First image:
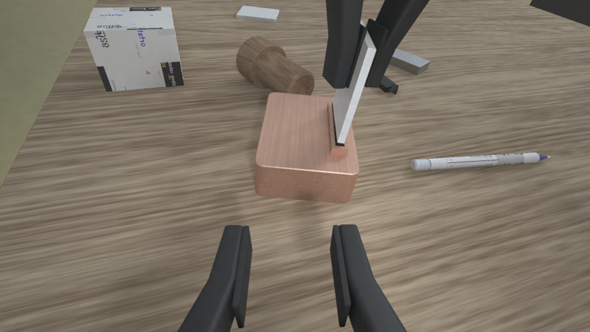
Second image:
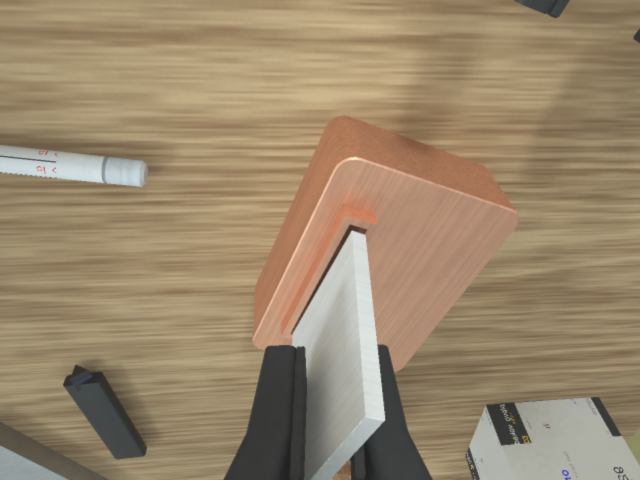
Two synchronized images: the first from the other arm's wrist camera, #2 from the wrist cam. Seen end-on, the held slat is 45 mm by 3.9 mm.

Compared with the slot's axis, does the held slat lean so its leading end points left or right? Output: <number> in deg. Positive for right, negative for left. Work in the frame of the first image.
-4

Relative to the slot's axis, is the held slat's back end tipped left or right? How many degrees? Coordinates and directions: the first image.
4° right

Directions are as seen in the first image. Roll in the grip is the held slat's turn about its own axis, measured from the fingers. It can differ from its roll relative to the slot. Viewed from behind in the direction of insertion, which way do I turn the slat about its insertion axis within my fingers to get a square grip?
Anticlockwise

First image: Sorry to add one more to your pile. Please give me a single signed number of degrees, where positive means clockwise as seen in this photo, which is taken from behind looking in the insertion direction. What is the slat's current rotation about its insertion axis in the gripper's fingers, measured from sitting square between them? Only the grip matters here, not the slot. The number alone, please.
23

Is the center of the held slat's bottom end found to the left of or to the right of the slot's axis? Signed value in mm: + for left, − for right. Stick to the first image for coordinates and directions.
0.0

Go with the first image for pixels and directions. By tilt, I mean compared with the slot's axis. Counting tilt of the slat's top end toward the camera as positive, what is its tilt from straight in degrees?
-3°

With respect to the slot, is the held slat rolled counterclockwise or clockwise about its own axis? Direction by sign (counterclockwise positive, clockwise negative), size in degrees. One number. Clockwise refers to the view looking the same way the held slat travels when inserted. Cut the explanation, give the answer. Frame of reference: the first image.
0
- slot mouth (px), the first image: (337, 122)
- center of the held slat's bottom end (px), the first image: (337, 121)
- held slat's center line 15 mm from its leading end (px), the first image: (344, 100)
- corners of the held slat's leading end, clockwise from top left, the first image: (332, 103), (338, 104), (344, 143), (337, 142)
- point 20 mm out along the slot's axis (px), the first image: (343, 94)
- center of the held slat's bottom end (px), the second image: (325, 288)
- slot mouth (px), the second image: (325, 286)
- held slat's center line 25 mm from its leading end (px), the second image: (326, 358)
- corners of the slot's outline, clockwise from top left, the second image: (349, 224), (367, 229), (305, 337), (289, 334)
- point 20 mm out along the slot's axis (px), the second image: (331, 339)
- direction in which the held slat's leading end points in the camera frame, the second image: [-0.01, -0.64, 0.77]
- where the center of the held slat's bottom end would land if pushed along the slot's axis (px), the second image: (325, 285)
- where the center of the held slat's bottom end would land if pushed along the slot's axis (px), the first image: (337, 122)
